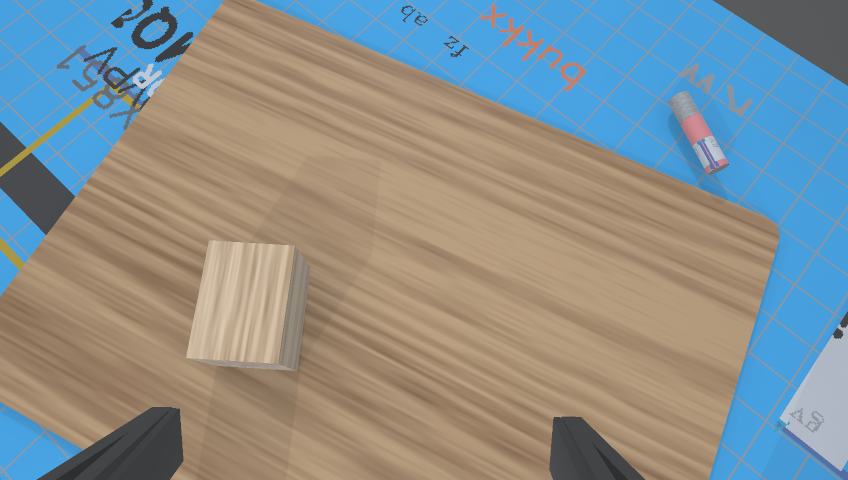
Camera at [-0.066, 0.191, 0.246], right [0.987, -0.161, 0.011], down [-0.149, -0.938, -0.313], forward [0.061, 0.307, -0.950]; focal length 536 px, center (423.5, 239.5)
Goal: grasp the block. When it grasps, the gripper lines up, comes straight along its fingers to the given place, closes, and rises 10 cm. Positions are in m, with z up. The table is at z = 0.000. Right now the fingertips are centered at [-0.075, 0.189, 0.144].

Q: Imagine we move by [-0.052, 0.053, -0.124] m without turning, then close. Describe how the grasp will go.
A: It's held firmly, and lifts cleanly.

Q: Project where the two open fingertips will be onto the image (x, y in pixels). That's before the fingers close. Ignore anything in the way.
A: [176, 313] and [332, 317]

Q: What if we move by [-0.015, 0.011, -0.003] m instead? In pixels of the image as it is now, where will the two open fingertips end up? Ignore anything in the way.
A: [108, 384] and [457, 393]
